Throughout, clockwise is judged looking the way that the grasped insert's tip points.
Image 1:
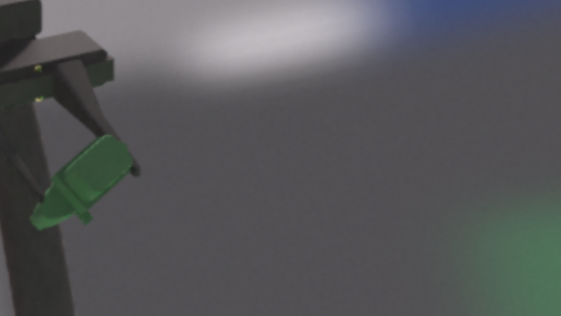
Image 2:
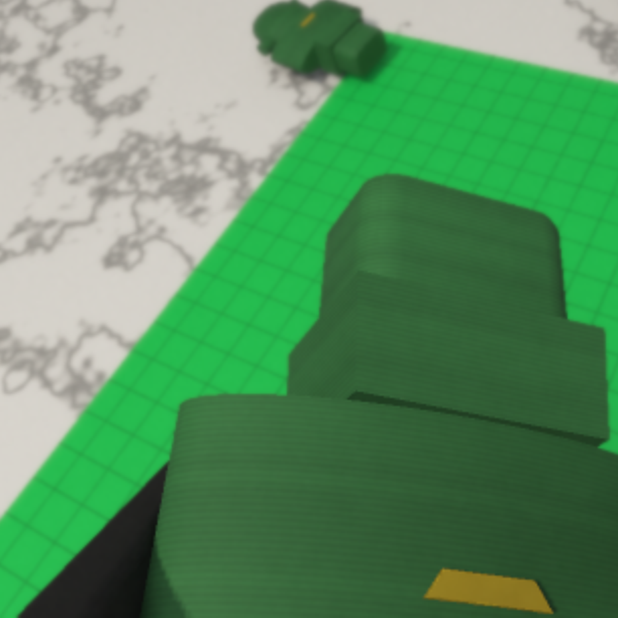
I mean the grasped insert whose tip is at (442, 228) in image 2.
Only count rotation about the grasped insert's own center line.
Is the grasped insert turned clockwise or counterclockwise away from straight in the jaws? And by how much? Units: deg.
Clockwise, 24°
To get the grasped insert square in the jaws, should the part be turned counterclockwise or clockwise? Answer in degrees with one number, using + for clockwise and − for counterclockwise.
-24
